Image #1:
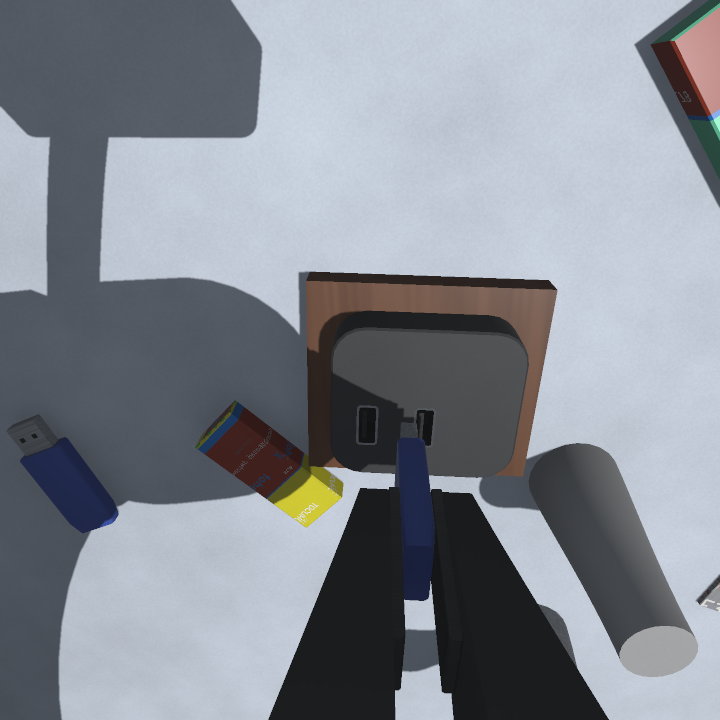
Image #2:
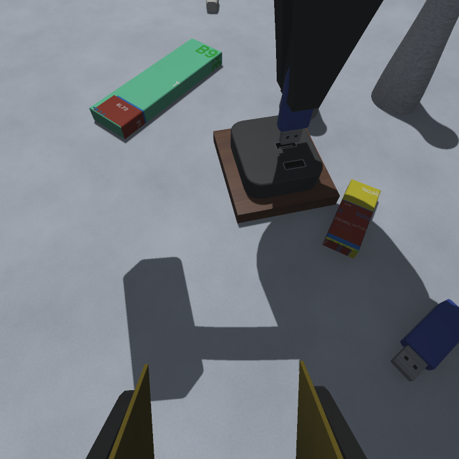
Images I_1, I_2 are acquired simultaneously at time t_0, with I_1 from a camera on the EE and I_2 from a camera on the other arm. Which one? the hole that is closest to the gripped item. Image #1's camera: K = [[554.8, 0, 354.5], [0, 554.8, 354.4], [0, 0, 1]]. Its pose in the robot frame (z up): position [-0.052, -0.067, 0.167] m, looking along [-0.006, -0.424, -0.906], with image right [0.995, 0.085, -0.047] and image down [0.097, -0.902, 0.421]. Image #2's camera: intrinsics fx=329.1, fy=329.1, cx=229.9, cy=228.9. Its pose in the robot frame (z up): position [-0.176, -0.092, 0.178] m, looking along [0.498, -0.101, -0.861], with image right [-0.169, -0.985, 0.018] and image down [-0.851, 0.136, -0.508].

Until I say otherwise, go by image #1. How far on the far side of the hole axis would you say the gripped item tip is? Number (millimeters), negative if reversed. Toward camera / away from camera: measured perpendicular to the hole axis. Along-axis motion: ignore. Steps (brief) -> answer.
Image #1: tip at (407, 440), hole at (424, 428)
Image #2: tip at (289, 141), hole at (285, 144)
Let g be the gap along the axis, d the offset away from image #1's camera, and s the offset to the right in image #1
s ≈ -5.2 mm
In image #1 it looks 2.9 mm out along the axis: 0.54 g + 0.84 d + 0.02 s = 2.9
In image #2 it looks 1.5 mm across the axis (right is positive): 0.81 d - 0.59 s = 1.5
Solving: g = 8.6 mm, d = -1.9 mm
So: -1.9
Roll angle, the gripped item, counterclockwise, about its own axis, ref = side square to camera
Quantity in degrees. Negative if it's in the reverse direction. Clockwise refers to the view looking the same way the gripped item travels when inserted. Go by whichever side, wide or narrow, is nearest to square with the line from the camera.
-7
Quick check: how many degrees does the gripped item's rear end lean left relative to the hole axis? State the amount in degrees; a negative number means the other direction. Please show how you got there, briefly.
Tip at (407, 440)
30 mm back along its center line: (412, 510)
If it were straight, that would be at (412, 510)
The difference has a component of 0.0 px left
At about 4.19 px/mm, that's 0.0 / 4.19 = 0.0 mm
Its rear end leans asin(0.0 / 30) = 0° that way
So: 0
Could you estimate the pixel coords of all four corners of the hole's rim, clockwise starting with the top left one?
(417, 409), (434, 410), (430, 445), (414, 445)
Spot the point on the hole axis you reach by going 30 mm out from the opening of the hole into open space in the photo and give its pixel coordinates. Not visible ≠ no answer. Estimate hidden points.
(431, 492)
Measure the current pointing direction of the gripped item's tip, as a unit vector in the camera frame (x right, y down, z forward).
[0.05, -0.42, 0.91]
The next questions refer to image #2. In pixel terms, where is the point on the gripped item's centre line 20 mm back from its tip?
(295, 114)
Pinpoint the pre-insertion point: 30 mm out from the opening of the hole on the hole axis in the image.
(294, 106)
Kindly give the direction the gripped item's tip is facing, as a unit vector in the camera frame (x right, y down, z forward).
[-0.02, 0.51, 0.86]
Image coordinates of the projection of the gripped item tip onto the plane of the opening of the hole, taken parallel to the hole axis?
(286, 151)
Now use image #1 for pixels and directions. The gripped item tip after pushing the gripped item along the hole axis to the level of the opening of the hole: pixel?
(406, 424)
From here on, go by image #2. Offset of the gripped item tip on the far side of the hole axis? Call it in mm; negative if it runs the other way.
-5.3
